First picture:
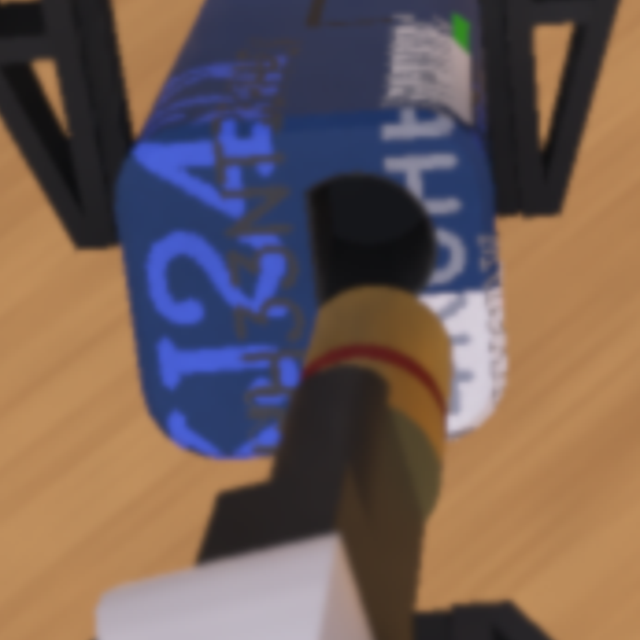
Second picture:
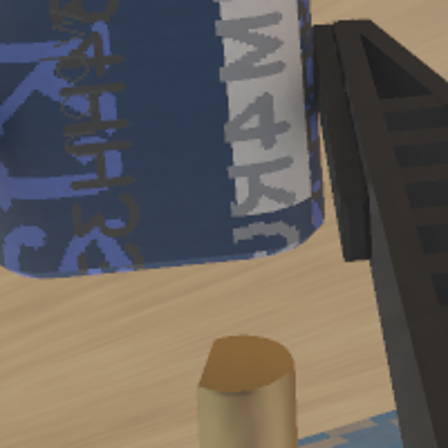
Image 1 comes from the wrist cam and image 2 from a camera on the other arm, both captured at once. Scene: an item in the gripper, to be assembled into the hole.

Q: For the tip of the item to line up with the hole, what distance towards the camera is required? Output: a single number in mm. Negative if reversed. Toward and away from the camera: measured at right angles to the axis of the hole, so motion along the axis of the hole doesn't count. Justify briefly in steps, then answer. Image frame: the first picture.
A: The first picture: leading end at (378, 355), hole at (359, 247)
The second picture: leading end at (237, 362), hole at (204, 216)
Let g be the gap along the axis, d the offset away from the first picture's camera, and s the offset to the right in the first picture
s ≈ 2.2 mm
In the first picture it looks 7.4 mm out along the axis: 0.3 g + 0.95 d - 0.02 s = 7.4
In the second picture it looks 13.4 mm out along the axis: 0.92 g - 0.4 d - 0.06 s = 13.4
Solving: g = 15.9 mm, d = 2.8 mm
=> 2.8
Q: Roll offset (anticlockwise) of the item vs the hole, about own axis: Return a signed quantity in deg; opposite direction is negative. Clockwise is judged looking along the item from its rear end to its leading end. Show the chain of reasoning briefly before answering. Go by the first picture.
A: Across its leading end, its midline runs from (323, 368) to (432, 342)
Matched to the hole, that would run from (321, 359) to (434, 351)
So it's rolled about 10° anticlockwise
=> 10
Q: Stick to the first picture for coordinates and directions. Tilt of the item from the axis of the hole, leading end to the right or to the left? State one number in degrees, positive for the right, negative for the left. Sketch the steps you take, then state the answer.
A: Leading end at (378, 355)
30 mm back along its center line: (344, 532)
If it were straight, that would be at (362, 530)
The difference has a component of 17.7 px to the left
At about 17.26 px/mm, that's 17.7 / 17.26 = 1.0 mm
Its rear end leans asin(1.0 / 30) = 2° that way, so its leading end points to the right
=> 2
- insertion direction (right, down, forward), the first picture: [-0.07, -0.37, 0.93]
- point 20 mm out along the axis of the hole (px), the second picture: (223, 422)
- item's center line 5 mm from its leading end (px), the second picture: (239, 411)
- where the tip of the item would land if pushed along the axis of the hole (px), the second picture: (223, 200)
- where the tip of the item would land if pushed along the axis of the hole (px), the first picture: (384, 284)
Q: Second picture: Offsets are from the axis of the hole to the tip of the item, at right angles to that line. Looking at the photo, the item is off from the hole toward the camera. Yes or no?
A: No
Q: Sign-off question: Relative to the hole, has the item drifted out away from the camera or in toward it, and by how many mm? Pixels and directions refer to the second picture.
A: Out away from the camera, 3.0 mm
